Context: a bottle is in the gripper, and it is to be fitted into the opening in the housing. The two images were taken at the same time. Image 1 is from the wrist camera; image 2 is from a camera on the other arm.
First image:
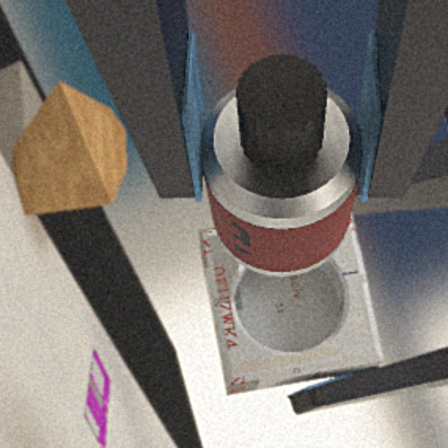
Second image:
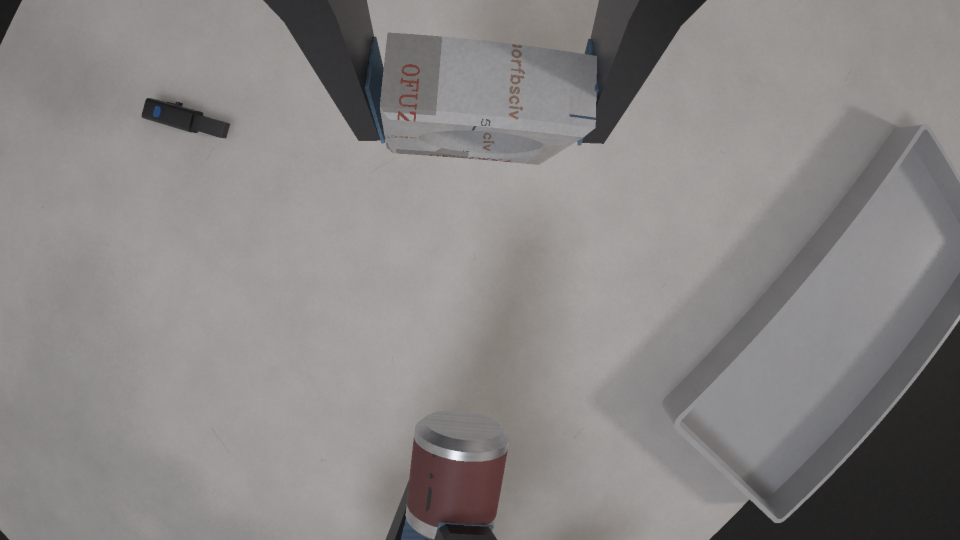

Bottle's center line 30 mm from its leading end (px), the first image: (281, 129)
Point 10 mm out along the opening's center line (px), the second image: (477, 192)
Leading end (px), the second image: (463, 424)
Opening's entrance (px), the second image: (480, 146)
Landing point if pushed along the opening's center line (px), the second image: (479, 152)
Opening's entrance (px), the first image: (290, 296)
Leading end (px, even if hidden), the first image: (281, 216)
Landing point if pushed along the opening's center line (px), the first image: (259, 305)

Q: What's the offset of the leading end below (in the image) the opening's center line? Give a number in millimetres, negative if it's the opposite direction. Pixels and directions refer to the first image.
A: 2.3

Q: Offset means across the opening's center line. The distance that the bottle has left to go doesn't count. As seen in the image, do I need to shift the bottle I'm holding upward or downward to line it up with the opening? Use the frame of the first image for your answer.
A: upward
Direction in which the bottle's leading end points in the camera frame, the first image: [-0.02, 0.15, 0.99]
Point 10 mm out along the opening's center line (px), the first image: (294, 285)

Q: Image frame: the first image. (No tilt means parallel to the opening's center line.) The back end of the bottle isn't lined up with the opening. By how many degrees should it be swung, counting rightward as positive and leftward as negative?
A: +5°
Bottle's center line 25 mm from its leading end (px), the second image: (450, 515)

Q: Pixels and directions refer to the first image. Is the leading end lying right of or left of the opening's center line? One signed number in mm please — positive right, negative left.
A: -7.3

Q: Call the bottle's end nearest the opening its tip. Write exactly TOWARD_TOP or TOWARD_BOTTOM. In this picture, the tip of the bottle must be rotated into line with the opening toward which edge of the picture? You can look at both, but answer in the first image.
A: TOWARD_TOP

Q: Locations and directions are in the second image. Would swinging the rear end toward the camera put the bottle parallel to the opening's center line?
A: Yes
